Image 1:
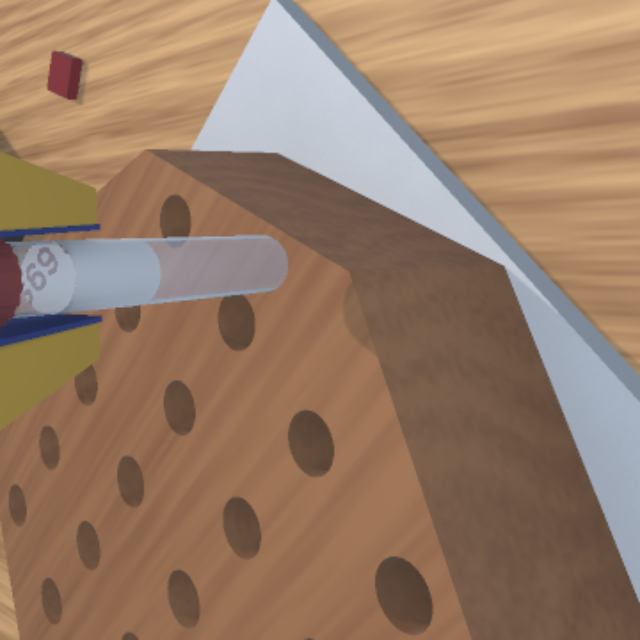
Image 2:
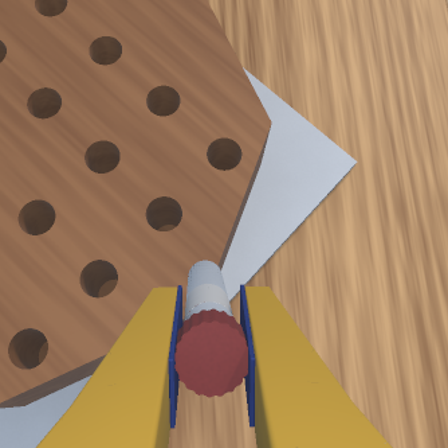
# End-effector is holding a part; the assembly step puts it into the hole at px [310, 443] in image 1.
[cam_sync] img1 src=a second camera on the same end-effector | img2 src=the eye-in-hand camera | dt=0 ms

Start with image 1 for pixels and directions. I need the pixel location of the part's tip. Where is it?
[265, 263]

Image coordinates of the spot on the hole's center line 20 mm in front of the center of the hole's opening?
[228, 454]

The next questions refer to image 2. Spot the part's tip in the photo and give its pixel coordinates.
[205, 276]

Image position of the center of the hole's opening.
[98, 278]

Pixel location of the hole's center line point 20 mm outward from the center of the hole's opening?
[88, 266]

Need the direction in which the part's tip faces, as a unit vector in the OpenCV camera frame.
[-0.04, -0.02, 1.00]

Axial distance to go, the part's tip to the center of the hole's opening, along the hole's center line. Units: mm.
12.4 mm

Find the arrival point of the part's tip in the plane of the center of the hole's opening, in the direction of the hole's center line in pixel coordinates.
[204, 283]

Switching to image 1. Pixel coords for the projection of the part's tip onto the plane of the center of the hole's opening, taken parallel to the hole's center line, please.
[314, 261]

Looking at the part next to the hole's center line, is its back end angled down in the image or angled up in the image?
down

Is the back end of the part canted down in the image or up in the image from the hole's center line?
down

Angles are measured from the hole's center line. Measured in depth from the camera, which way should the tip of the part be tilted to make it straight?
Toward the camera

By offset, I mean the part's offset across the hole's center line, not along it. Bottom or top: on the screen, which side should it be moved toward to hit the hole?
bottom

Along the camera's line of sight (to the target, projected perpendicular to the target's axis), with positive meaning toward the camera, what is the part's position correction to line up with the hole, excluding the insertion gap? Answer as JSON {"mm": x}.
{"mm": -8.6}
